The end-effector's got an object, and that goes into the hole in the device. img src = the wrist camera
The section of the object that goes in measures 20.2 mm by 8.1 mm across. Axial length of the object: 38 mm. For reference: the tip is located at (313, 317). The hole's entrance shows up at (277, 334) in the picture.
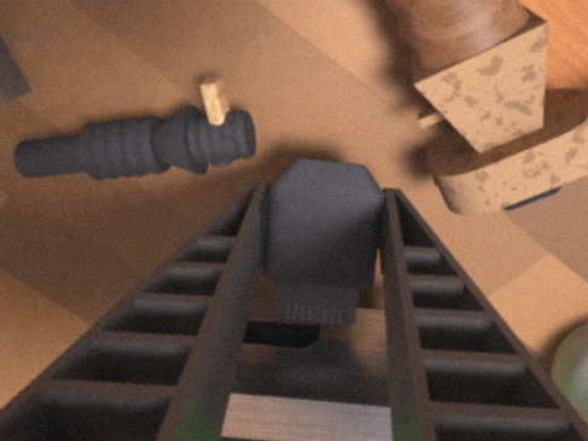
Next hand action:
Swing the object's back end 5.1 degrees left and 20.9 degrees toward the camera, pivoting on its tip. Turn it 2.0 degrees clockwise, as seen from its back end. Shift the object 8.8 mm left and 0.7 mm away from the camera. Then push it straight in.
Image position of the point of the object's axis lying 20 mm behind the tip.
(322, 236)
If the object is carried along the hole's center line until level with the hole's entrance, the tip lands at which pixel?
(312, 336)
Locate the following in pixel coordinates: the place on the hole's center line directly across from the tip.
(276, 315)
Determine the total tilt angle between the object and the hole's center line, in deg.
21.5
